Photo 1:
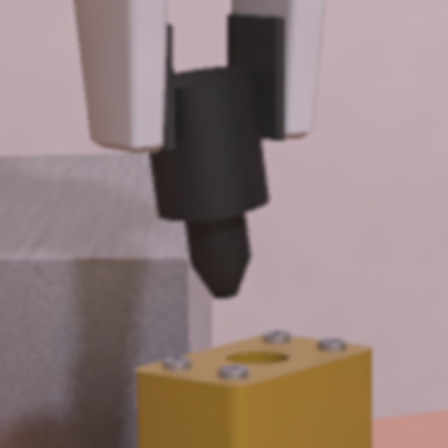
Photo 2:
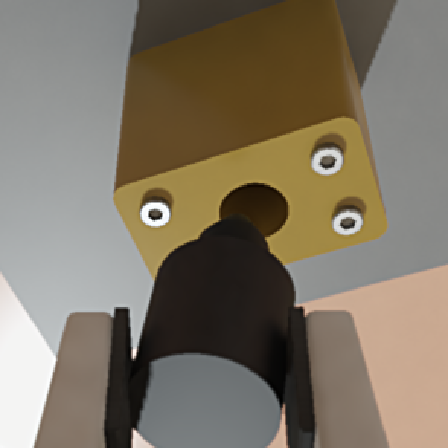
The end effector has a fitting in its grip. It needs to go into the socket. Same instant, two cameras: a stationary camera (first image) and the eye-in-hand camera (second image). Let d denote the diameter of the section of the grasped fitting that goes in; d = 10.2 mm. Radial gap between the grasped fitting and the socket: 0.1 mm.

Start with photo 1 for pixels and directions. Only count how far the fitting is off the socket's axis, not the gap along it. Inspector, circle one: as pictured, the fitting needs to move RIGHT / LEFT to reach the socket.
Right
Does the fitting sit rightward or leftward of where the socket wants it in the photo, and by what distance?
Leftward, 5 mm
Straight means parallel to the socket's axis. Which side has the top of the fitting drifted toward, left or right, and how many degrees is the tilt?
Left, 6.9°
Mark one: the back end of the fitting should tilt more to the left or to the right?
right
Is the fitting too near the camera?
No
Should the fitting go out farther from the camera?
No
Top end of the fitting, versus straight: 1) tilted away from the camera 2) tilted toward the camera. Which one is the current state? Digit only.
2
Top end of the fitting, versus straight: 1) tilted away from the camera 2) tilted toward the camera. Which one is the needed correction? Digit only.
1
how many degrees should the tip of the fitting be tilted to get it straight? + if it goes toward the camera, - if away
+3.6°
